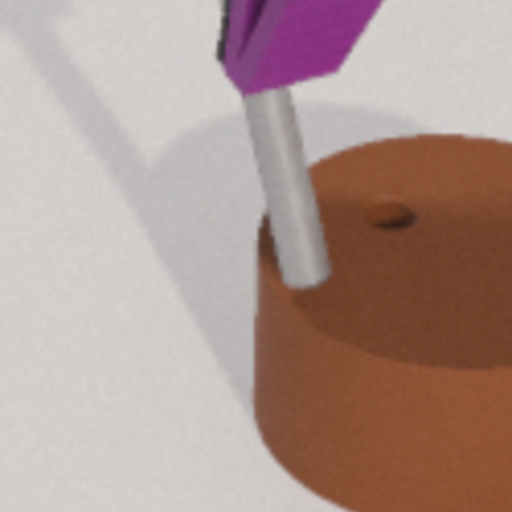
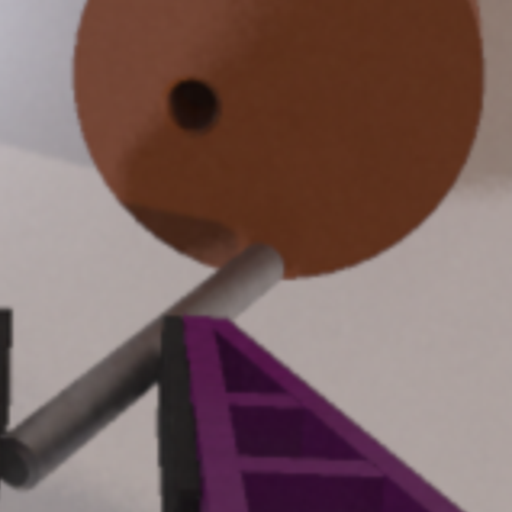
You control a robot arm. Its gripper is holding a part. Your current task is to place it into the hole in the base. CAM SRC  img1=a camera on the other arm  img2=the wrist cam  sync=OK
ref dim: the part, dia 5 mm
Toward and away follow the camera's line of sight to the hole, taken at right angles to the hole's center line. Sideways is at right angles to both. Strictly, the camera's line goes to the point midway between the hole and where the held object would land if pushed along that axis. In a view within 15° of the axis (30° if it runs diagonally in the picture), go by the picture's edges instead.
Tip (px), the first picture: (309, 282)
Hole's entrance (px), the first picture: (389, 212)
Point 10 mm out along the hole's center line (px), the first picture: (394, 136)
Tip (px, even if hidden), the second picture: (265, 263)
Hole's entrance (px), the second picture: (190, 106)
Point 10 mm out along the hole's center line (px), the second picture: (176, 131)
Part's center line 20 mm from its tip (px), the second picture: (176, 334)
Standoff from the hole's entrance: 2.1 mm
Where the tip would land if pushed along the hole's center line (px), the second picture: (267, 256)
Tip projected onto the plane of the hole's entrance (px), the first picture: (308, 298)
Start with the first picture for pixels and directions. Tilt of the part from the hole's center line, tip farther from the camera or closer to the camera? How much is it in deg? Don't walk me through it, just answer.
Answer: 14.5° closer
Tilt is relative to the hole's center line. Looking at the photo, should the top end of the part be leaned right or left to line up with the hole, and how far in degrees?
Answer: Right, 14.2°
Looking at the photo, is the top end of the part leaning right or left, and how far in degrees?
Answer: Left, 14.2°
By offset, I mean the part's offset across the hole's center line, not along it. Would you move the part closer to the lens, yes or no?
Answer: No
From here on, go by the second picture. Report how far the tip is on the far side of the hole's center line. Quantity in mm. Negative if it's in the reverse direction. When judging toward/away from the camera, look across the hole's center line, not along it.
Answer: 12.1
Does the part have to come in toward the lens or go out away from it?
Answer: in
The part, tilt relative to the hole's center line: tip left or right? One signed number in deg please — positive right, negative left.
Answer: 17.3
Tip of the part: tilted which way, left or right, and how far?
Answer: 17.3° to the right
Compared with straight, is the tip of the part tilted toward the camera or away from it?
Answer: The tip is tilted 10.5° toward the camera.
